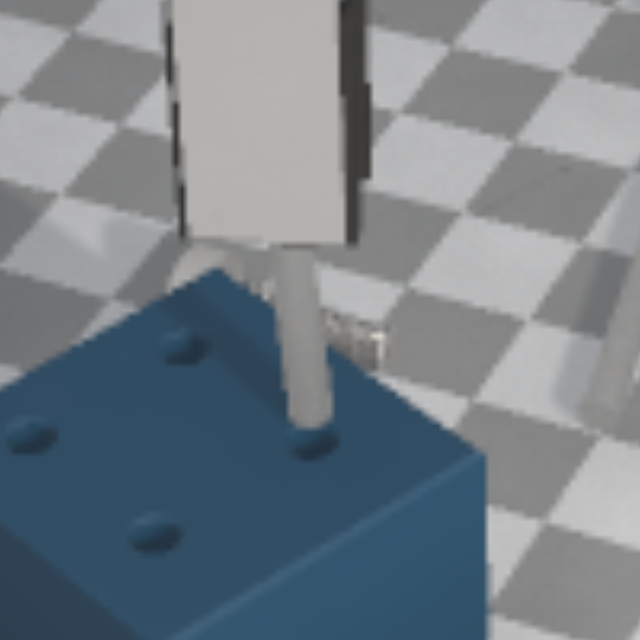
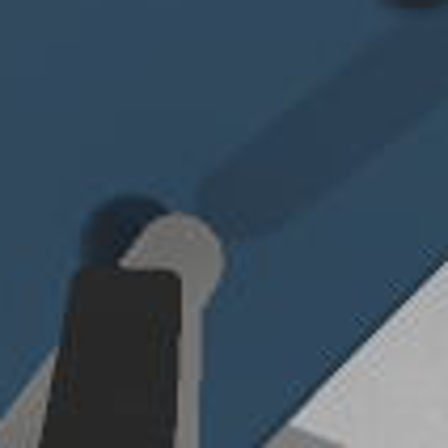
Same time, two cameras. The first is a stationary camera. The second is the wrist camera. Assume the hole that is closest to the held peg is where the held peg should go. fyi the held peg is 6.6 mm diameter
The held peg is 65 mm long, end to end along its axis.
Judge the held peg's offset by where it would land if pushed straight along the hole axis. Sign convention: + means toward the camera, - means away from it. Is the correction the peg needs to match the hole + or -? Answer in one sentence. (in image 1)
The correction is +.
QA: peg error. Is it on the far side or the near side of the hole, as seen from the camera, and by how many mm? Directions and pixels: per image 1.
Far side, 3 mm
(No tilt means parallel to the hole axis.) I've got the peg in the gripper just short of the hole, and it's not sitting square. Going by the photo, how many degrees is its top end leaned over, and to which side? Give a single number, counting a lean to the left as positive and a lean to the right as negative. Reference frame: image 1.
2°
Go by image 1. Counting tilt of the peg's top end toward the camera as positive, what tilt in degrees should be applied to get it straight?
-10°
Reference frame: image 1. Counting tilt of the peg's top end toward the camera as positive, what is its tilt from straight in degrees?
10°
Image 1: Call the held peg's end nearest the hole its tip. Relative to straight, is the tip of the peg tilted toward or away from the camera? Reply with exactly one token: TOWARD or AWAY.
AWAY
